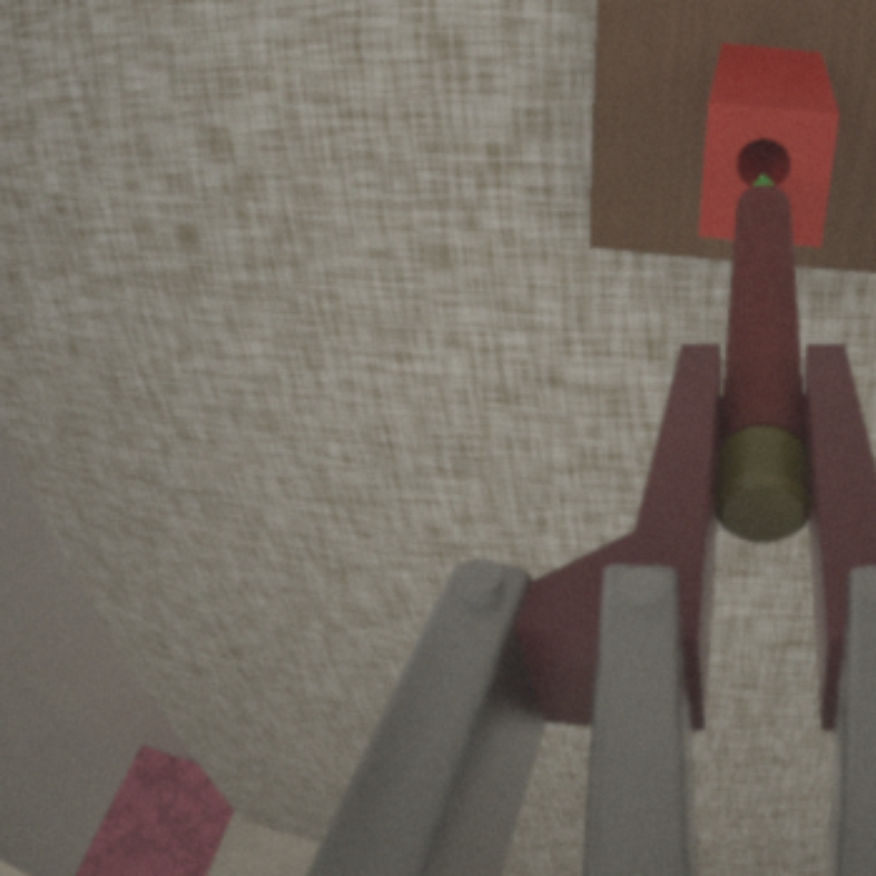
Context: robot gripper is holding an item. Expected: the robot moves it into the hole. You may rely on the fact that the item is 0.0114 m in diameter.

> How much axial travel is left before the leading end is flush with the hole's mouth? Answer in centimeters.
0.8 cm
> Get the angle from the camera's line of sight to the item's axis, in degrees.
21°
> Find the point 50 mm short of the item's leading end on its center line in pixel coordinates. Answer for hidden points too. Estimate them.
(763, 279)
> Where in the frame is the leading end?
(763, 177)
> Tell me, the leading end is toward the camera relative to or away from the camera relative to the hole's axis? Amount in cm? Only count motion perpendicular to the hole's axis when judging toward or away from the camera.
0.0 cm
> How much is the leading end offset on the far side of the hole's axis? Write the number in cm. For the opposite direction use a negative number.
0.0
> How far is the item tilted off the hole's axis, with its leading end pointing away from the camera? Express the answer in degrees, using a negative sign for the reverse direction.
0
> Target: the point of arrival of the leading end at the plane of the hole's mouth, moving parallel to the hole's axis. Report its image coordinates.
(763, 164)
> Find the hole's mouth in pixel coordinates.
(763, 164)
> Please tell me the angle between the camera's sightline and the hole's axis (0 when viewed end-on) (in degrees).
20°
